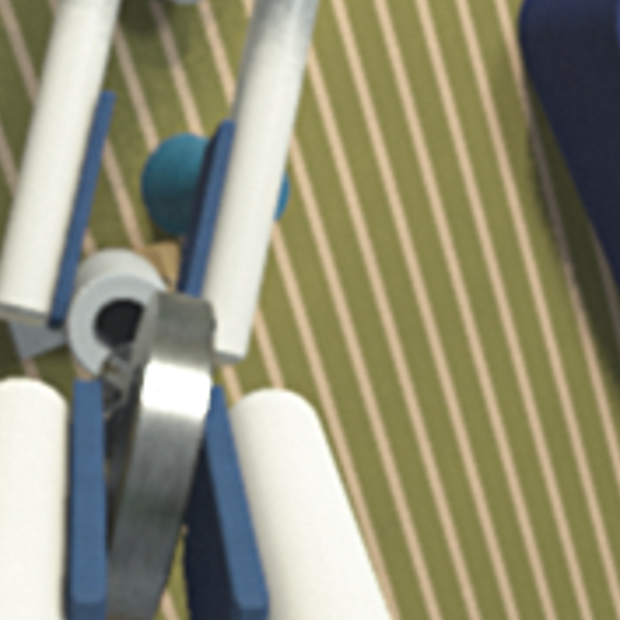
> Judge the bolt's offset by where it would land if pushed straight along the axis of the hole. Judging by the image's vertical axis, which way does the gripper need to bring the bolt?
Up
